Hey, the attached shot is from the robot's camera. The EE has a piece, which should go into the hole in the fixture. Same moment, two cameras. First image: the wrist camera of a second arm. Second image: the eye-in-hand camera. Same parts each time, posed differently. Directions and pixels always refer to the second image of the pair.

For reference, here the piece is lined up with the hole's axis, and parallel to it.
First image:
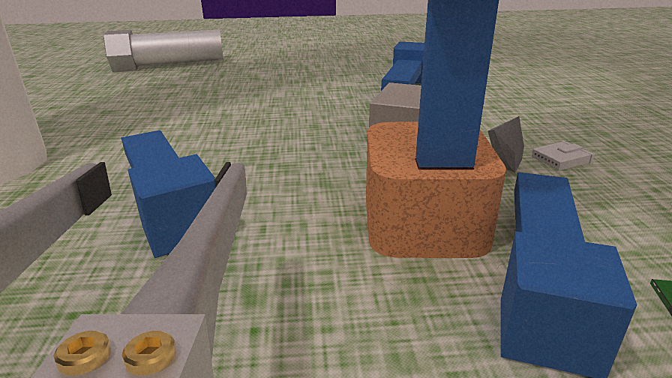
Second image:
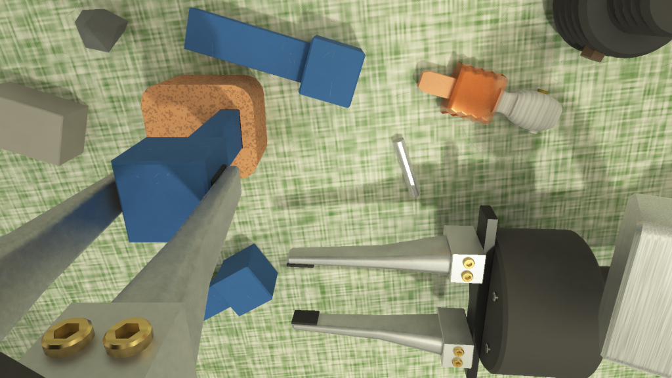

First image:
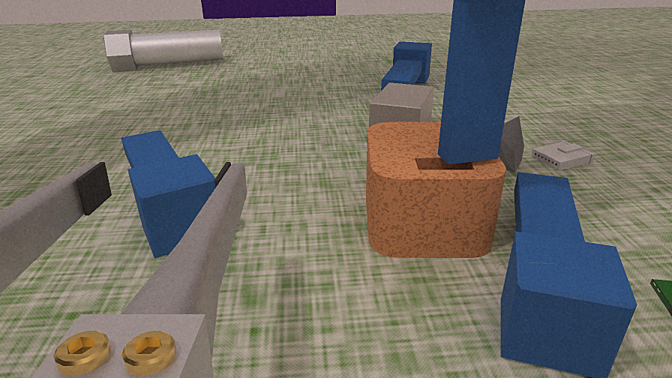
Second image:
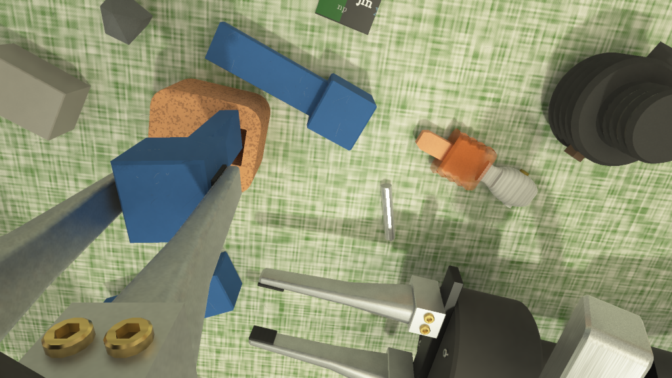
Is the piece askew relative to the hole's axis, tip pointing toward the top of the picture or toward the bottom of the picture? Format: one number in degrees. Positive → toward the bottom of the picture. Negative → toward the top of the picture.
0

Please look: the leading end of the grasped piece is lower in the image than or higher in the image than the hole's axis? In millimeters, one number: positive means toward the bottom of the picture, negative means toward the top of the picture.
-10

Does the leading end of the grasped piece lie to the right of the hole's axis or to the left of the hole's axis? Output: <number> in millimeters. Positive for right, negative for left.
0
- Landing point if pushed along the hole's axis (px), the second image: [231, 128]
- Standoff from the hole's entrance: 2 mm

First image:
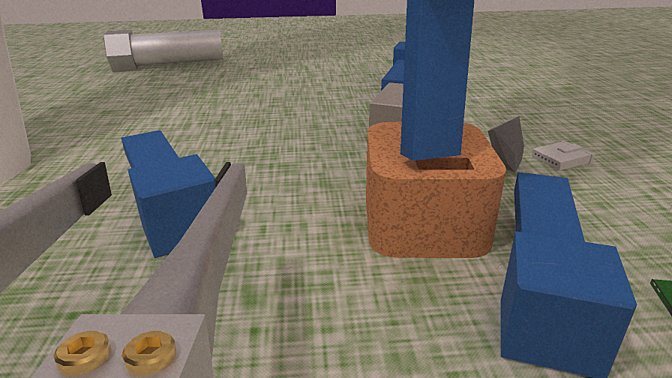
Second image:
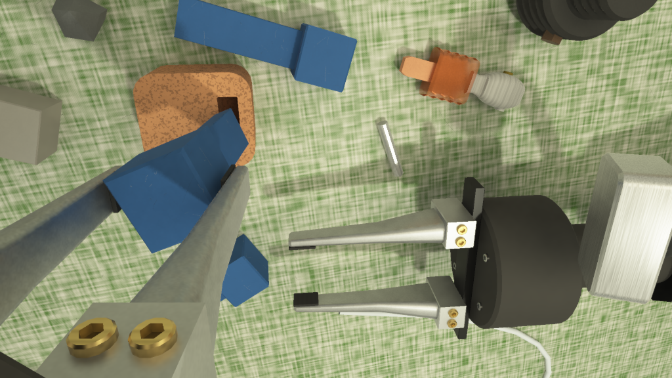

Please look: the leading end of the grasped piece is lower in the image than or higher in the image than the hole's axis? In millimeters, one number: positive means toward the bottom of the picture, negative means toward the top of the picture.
6

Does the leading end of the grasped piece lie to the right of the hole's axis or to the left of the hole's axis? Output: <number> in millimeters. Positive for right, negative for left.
1
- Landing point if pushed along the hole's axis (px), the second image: [232, 127]
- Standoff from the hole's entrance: 4 mm

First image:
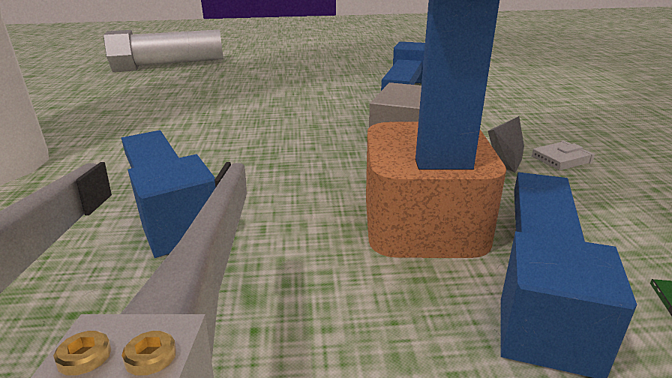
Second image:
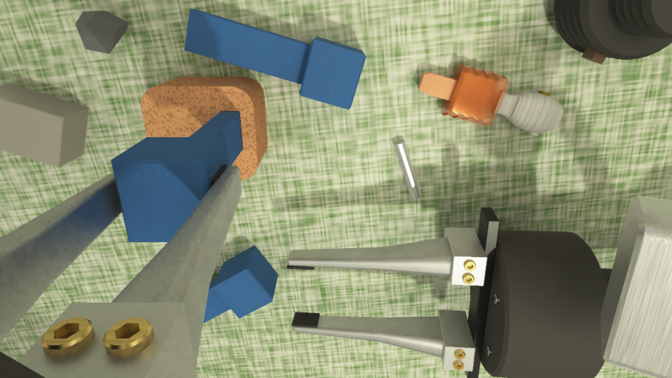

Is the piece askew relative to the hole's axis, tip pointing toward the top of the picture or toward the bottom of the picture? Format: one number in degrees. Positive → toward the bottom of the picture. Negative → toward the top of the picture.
0

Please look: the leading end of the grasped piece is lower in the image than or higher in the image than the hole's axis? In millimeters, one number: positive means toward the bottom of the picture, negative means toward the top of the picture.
0

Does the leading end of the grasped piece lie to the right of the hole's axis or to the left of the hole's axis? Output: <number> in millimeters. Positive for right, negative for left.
0
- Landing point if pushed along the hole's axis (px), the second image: [231, 130]
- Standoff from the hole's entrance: 0 mm
